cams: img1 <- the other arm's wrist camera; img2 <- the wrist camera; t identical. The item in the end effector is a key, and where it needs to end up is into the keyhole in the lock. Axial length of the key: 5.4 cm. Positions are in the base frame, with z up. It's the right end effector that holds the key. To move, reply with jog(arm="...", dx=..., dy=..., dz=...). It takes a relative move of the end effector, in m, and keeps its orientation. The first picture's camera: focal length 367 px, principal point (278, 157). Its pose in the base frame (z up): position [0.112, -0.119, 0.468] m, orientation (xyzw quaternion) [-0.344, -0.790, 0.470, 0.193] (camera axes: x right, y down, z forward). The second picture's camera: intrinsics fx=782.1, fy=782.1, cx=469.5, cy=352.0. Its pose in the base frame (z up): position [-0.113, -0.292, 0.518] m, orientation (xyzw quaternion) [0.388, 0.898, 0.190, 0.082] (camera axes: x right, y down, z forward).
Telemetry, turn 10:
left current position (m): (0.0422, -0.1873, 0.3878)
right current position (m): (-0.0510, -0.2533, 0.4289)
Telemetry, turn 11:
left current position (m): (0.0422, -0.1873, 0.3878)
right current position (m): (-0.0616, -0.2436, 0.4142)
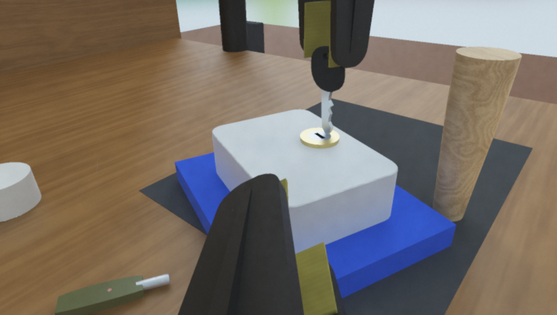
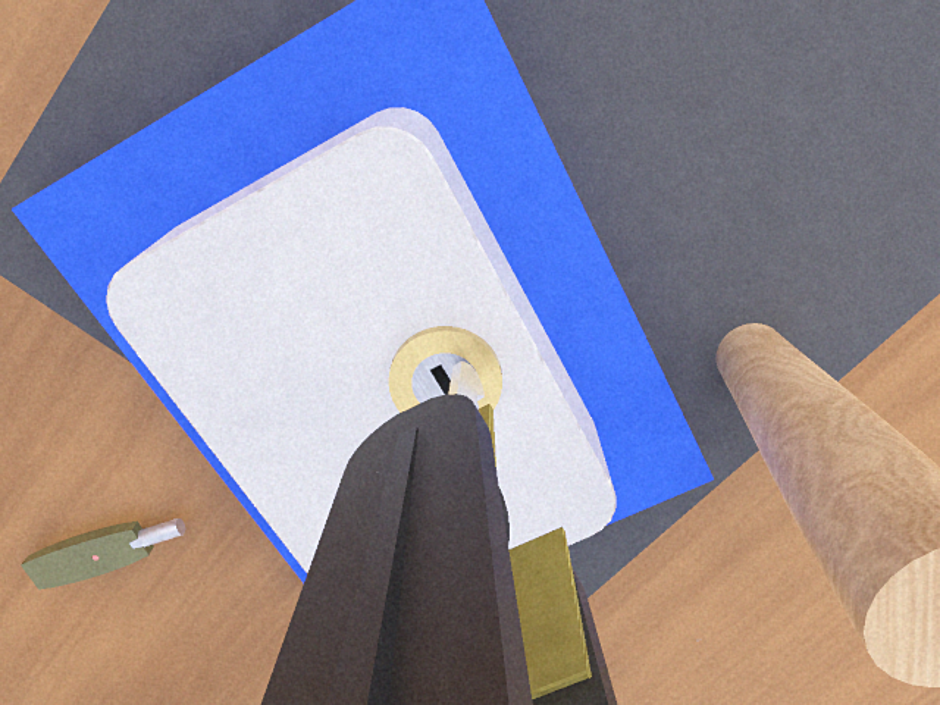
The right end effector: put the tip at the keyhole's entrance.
jog(arm="right", dx=0.0057, dy=-0.0019, dz=-0.0002)
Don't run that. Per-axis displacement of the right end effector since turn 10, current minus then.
(-0.0106, 0.0097, -0.0147)
